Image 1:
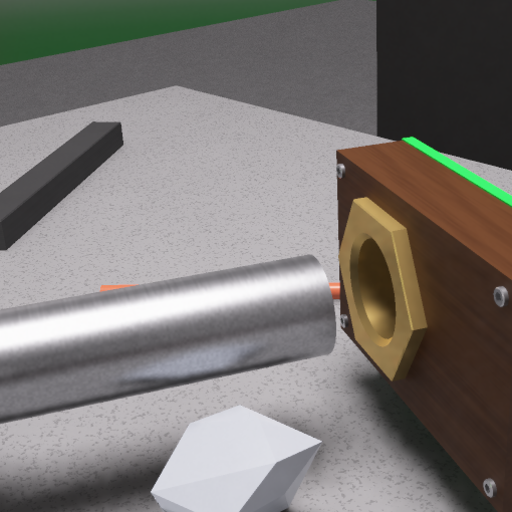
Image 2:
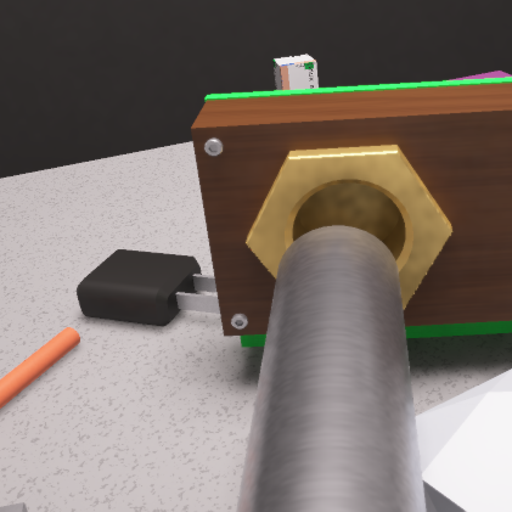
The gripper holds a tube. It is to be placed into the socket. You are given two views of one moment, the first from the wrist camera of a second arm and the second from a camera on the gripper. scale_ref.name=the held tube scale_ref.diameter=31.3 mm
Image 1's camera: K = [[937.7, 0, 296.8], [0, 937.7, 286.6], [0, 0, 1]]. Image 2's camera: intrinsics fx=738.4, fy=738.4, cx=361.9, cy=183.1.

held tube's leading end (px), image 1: (317, 304)
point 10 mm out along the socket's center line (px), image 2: (349, 256)
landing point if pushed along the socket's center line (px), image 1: (367, 294)
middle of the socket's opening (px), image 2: (349, 238)
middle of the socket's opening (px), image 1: (371, 290)
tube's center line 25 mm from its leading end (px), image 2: (336, 338)
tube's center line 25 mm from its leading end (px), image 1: (239, 319)
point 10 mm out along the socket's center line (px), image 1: (341, 295)
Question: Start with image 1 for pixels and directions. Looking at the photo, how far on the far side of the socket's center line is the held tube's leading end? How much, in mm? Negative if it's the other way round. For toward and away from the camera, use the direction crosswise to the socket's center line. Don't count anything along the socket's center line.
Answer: 4.0
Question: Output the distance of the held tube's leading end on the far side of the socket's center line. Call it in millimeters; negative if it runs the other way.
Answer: 4.0
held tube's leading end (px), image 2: (338, 279)
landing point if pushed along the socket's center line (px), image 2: (339, 248)
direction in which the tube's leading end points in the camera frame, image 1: [0.94, -0.18, 0.28]
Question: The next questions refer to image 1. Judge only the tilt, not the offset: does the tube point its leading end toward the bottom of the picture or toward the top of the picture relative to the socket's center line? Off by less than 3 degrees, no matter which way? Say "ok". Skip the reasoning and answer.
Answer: ok
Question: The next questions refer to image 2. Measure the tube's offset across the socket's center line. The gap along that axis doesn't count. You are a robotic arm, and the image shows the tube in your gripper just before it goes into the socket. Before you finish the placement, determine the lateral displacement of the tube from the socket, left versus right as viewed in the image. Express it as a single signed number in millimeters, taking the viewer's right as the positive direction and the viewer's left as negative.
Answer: -2.8 mm
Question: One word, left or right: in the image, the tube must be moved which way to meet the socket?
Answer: right
